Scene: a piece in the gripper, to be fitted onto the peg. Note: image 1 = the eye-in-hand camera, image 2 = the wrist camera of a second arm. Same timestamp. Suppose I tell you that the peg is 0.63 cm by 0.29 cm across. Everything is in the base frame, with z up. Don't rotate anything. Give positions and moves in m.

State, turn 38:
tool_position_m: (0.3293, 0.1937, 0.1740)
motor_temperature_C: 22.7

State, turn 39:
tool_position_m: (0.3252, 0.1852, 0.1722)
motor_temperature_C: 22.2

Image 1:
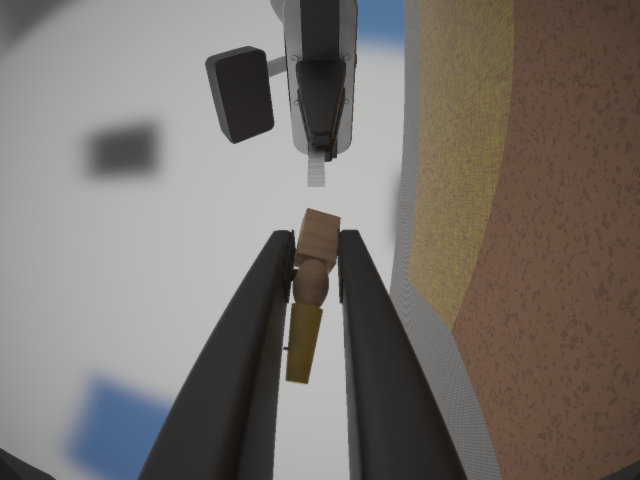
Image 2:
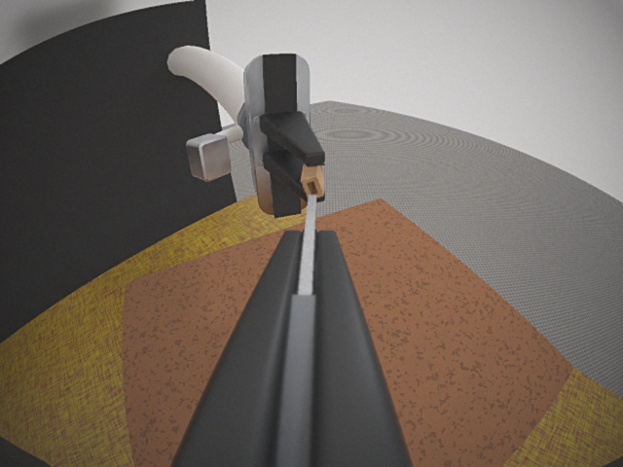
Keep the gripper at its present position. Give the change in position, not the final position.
(0.0000, 0.0000, 0.0000)

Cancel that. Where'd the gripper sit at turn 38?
(0.3293, 0.1937, 0.1740)

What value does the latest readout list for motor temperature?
22.2 C
